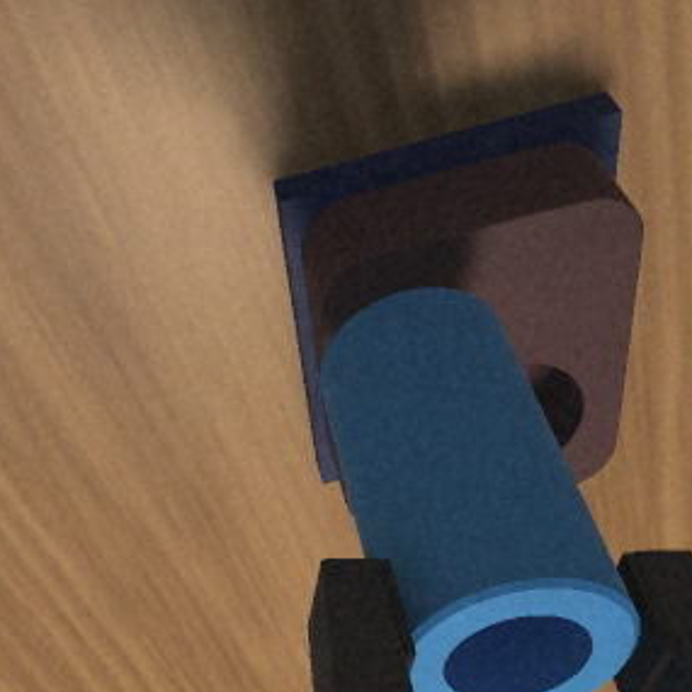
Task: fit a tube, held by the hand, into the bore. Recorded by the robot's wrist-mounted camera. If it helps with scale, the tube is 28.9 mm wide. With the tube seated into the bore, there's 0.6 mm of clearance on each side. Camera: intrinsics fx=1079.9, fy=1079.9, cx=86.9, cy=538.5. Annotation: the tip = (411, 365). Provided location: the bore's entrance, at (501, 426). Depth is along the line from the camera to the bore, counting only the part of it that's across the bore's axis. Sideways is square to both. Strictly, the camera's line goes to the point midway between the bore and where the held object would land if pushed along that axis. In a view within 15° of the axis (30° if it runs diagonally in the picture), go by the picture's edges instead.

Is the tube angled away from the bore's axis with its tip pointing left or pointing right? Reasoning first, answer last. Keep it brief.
Tip at (411, 365)
50 mm back along its center line: (499, 611)
If it were straight, that would be at (512, 612)
The difference has a component of 11.4 px left
At about 8.33 px/mm, that's 11.4 / 8.33 = 1.4 mm
Its back end leans asin(1.4 / 50) = 2° that way, so its tip points right
Answer: right
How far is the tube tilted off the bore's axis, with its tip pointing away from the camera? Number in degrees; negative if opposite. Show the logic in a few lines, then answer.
If it were straight, the tube would be seen about 42° from end-on
It's seen about 41° from end-on
Its back end leans 42 - 41 = 1° toward the camera, so its tip points away from the camera
Answer: 1
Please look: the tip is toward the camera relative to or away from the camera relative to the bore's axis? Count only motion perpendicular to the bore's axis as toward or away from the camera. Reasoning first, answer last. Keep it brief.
Tip at (411, 365), bore at (501, 426)
Gap along the axis ≈ 15.5 mm
Pushed straight in, it lands at (387, 307)
Its miss has a component of 154.9 px toward the camera
Scale that way ≈ 4.09 px/mm
Offset = 154.9 / 4.09 = 37.9 mm
Answer: toward
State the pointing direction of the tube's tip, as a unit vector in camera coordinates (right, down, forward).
[-0.02, -0.73, 0.68]
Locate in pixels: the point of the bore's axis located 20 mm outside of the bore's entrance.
(537, 502)
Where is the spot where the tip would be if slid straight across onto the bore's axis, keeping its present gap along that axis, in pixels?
(528, 484)
